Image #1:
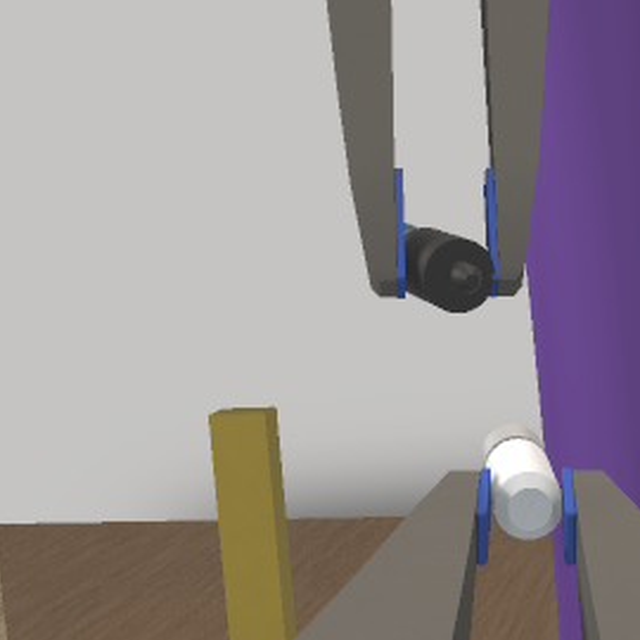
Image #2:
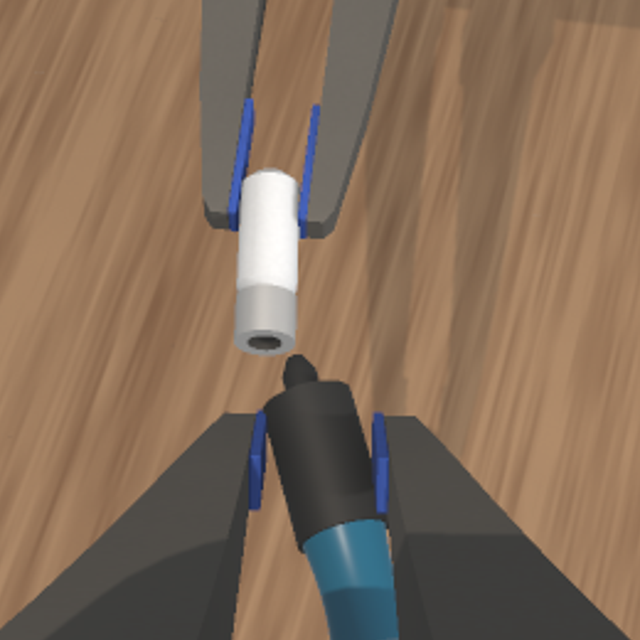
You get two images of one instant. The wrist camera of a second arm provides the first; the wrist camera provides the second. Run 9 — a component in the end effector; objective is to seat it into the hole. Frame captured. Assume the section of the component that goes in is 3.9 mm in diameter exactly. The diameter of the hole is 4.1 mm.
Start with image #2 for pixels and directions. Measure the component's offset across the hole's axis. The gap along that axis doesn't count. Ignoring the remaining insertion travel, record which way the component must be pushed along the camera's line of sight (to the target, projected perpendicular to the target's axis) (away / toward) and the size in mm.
Away, 20.4 mm
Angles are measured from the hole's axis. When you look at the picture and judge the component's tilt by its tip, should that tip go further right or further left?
The tip should go further right.
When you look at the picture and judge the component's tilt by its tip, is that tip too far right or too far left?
The tip is too far left.
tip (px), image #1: (472, 281)
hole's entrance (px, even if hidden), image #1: (512, 454)
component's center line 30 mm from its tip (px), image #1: (407, 255)
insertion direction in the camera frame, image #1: [0.09, 0.20, -0.98]
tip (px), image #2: (294, 358)
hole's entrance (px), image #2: (264, 342)
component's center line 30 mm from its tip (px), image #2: (366, 618)
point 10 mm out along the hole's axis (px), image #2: (261, 417)
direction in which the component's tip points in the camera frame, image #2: [-0.26, -0.86, 0.43]
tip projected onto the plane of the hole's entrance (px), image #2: (297, 268)
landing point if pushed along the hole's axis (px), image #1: (477, 293)
